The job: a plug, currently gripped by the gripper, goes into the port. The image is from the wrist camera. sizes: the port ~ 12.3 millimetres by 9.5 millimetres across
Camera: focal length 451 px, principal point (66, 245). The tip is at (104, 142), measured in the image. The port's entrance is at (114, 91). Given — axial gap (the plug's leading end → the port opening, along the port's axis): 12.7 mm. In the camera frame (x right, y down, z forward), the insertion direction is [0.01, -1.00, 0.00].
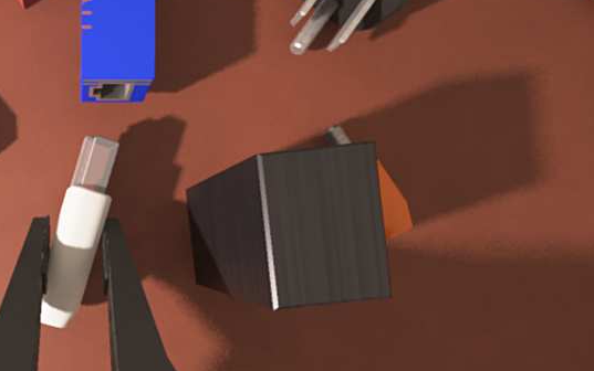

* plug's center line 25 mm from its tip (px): (79, 225)
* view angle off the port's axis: 71°
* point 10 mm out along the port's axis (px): (114, 127)
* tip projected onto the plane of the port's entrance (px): (104, 98)
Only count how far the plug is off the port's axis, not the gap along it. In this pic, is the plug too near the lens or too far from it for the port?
Too far
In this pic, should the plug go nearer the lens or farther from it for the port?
Nearer
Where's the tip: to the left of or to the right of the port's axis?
left
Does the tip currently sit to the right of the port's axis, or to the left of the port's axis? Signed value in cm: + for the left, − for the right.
0.28
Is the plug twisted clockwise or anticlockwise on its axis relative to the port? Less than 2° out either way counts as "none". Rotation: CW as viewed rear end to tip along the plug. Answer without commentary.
clockwise
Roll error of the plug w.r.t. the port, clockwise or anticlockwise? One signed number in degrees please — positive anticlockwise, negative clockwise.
-8
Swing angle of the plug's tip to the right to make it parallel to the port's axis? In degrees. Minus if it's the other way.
-16
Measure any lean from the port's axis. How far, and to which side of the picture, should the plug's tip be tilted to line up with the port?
16° to the left
